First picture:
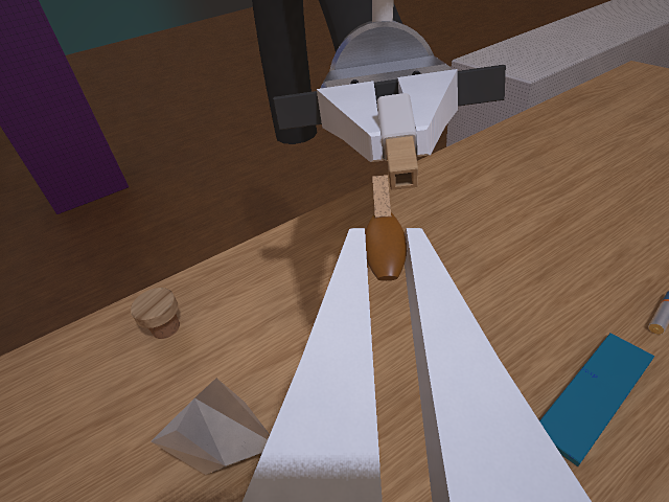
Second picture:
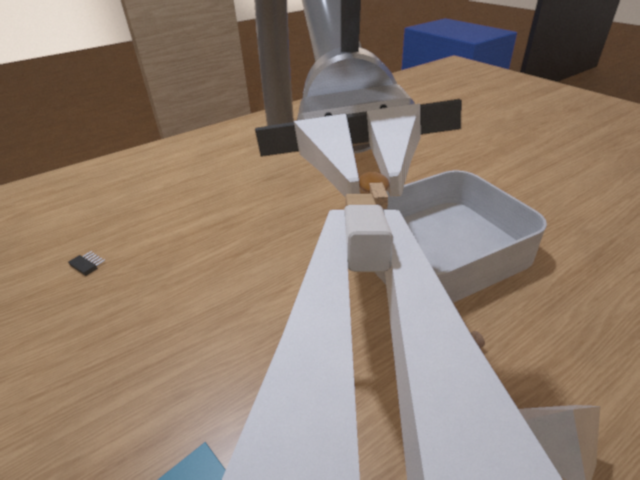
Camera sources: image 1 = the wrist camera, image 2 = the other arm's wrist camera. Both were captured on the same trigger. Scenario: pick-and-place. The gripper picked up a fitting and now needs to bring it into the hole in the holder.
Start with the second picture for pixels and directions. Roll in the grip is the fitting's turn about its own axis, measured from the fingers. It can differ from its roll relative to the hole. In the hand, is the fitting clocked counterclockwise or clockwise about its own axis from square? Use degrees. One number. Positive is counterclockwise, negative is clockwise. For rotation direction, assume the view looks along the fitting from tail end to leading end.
6
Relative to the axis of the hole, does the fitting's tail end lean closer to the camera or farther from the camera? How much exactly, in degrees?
0°
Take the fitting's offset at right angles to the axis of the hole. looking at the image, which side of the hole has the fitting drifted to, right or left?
right
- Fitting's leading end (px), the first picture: (380, 180)
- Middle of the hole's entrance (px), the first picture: (404, 179)
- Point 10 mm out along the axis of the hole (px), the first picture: (407, 201)
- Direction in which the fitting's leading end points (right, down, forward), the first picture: [0.00, -0.82, 0.57]
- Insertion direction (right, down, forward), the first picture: [-0.01, -0.82, 0.57]
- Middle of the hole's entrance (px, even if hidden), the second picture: (358, 206)
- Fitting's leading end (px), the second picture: (380, 203)
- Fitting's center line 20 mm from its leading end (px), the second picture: (375, 187)
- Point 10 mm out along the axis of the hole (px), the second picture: (356, 198)
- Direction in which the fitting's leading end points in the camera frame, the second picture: [-0.02, 0.41, -0.91]
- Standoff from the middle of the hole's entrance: 0.2 mm
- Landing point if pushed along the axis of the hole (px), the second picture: (381, 203)
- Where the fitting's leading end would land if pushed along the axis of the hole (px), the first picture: (380, 180)
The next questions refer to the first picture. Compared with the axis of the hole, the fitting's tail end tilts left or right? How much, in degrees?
1° left
